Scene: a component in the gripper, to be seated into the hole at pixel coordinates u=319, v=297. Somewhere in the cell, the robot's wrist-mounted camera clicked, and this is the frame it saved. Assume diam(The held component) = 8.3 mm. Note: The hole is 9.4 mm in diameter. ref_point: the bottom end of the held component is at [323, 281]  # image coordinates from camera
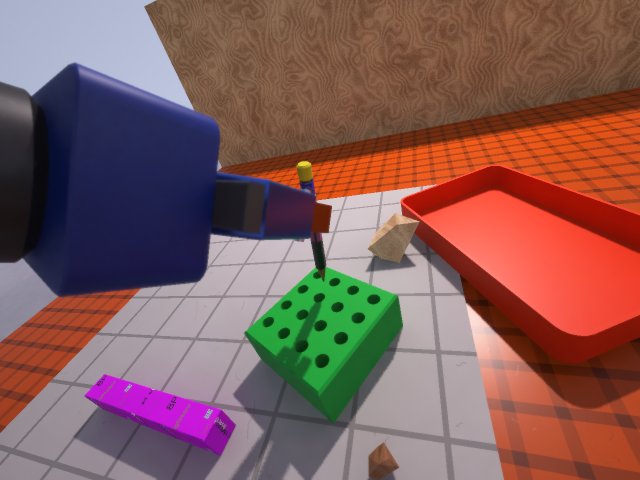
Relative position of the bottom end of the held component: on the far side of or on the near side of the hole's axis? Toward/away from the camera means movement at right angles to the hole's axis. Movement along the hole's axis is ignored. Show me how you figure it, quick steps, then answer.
Leading end at [323, 281], hole at [319, 297]
Gap along the axis ≈ 7.6 mm
Pushed straight in, it lands at [326, 288]
Its miss has a component of 6.2 px to the far side
Scale that way ≈ 0.89 px/mm
Offset = 6.2 / 0.89 = 7.0 mm
So: far side
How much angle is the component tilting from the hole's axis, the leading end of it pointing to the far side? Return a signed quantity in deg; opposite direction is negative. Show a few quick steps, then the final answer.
If it were straight, the component would be seen about 49° from end-on
It's seen about 43° from end-on
Its top leans 49 - 43 = 6° to the near side, so its leading end points to the far side
So: 6
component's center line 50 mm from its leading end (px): [314, 230]
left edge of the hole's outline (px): [313, 299]
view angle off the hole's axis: 46°
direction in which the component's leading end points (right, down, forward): [0.13, 0.77, 0.62]
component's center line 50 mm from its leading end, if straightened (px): [304, 228]
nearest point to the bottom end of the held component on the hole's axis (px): [316, 290]
